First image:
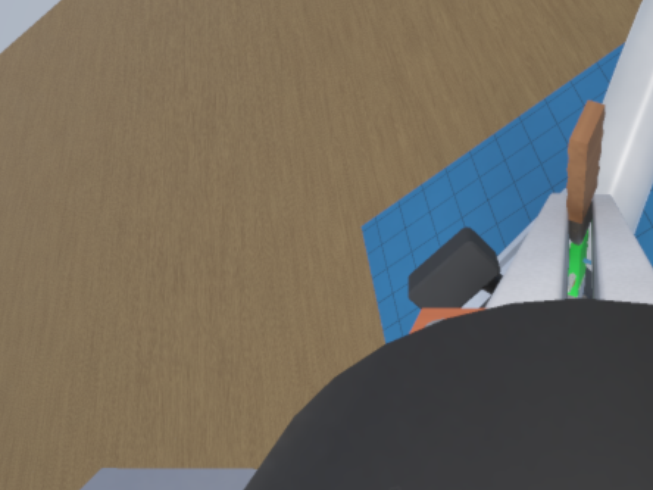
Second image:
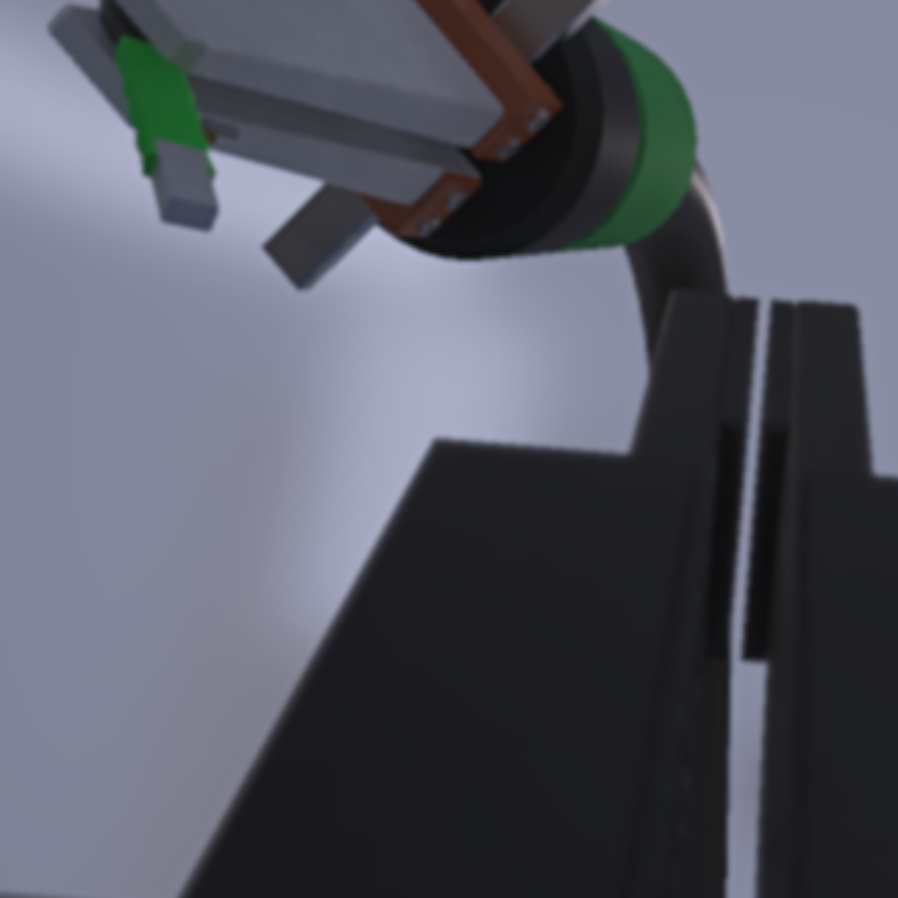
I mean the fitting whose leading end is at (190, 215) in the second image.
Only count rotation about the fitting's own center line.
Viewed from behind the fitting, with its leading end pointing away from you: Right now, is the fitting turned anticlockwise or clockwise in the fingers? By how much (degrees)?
clockwise, 19°
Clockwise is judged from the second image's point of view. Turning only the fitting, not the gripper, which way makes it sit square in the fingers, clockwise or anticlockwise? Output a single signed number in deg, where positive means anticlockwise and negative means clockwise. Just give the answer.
-19
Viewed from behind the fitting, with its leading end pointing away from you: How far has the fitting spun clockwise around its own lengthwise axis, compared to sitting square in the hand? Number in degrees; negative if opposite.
+19
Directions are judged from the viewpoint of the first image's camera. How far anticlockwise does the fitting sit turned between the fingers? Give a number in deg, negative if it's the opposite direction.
-19
